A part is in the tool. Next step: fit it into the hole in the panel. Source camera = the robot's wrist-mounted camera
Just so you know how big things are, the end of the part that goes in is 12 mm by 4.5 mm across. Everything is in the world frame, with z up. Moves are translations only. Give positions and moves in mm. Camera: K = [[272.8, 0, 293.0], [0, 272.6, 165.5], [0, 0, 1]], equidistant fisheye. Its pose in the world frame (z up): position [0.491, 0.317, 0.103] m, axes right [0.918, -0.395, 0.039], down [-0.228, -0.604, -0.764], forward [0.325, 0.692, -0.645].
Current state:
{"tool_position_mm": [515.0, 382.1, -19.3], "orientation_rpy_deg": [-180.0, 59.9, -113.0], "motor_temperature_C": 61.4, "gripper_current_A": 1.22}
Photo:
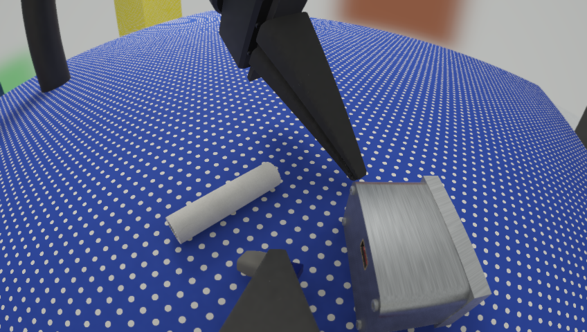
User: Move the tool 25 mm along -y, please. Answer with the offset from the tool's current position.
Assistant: [0.0, -25.0, 0.0]
